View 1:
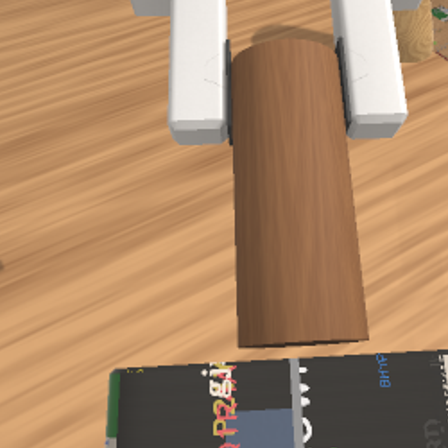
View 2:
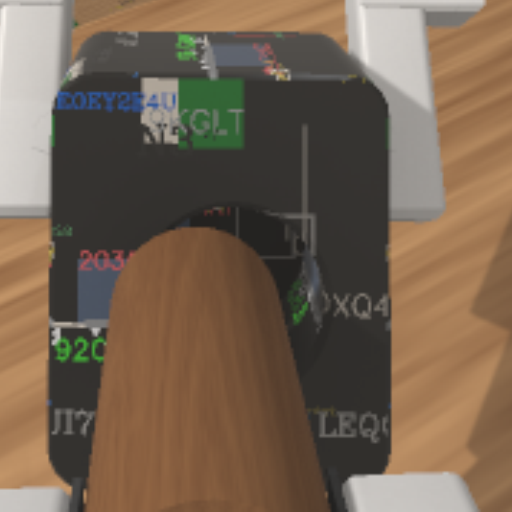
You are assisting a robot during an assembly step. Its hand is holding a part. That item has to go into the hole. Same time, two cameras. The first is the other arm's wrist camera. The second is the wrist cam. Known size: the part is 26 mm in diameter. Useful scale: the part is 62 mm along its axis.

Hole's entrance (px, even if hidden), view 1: (273, 360)
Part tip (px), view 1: (303, 344)
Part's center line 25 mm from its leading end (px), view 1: (294, 217)
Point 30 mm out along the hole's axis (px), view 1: (266, 207)
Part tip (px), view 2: (195, 313)
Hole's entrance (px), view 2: (233, 303)
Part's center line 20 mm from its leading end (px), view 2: (199, 386)
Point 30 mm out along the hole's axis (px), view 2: (249, 414)
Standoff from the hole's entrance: 2.6 mm
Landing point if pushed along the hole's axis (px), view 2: (194, 305)
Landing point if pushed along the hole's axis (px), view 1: (304, 358)
